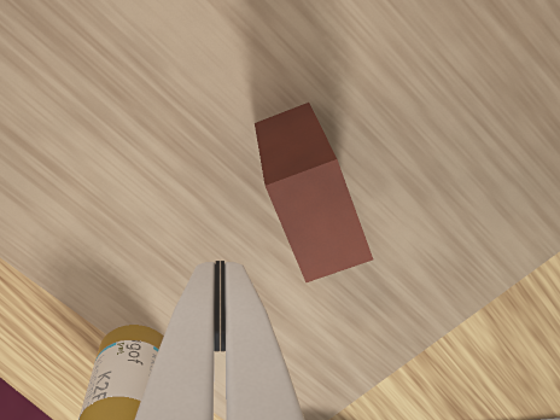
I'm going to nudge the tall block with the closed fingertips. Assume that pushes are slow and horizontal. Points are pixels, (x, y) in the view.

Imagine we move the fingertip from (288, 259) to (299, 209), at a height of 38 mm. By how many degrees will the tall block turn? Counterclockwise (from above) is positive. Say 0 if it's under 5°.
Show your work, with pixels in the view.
In the view, it goes mostly up.
The center of mass is at (307, 184).
The push's line passes through the center of mass.
Pushing up, through the center of mass, slides it with almost no turn.
Answer: 0
